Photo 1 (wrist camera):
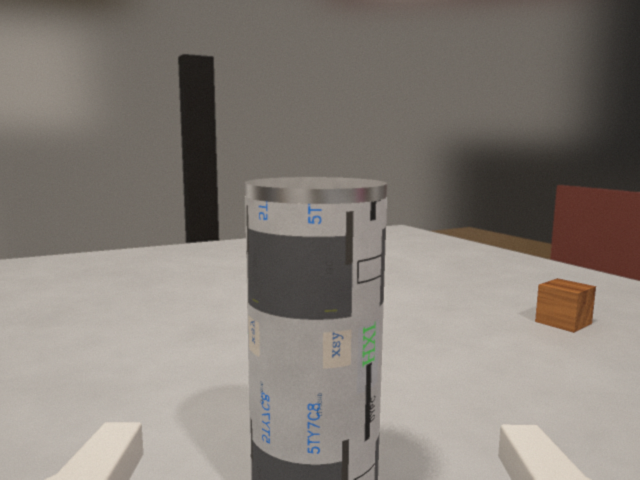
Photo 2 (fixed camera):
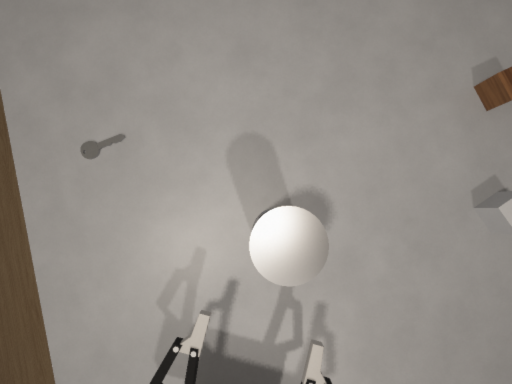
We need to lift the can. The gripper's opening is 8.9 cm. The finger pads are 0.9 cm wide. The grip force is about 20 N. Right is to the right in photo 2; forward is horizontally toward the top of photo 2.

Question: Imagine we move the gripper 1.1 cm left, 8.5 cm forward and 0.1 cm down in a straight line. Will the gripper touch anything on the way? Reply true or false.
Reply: true
